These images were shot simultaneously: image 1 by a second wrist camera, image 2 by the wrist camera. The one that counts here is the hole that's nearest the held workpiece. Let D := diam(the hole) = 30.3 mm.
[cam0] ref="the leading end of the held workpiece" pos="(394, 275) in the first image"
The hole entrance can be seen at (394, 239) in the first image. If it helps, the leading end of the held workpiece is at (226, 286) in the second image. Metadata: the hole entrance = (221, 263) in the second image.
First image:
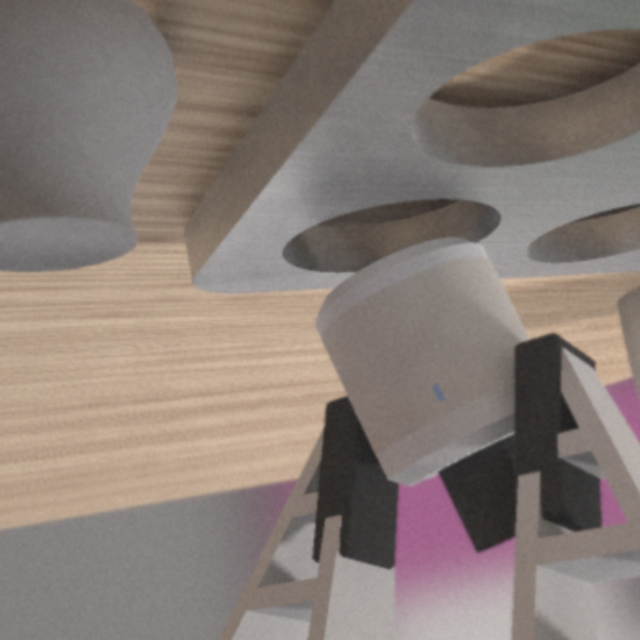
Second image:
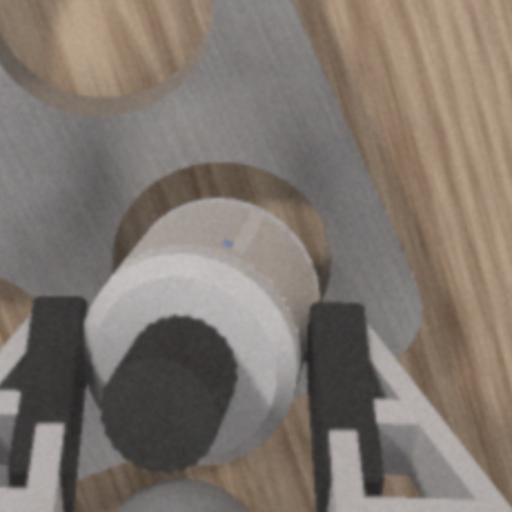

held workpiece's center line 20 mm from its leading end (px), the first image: (458, 406)
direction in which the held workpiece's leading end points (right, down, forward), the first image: [-0.44, -0.89, 0.07]
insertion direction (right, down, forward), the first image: [-0.21, -0.97, 0.10]
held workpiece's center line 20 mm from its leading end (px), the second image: (195, 344)
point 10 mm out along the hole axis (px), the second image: (222, 300)
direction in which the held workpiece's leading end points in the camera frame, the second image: [0.22, -0.12, 0.97]
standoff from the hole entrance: 5.1 mm
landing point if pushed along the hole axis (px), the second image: (225, 267)
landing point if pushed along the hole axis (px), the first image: (387, 240)
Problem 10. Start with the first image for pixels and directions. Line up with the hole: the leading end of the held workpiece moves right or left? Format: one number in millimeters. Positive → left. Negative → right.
-0.9
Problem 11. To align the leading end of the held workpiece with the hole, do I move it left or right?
right
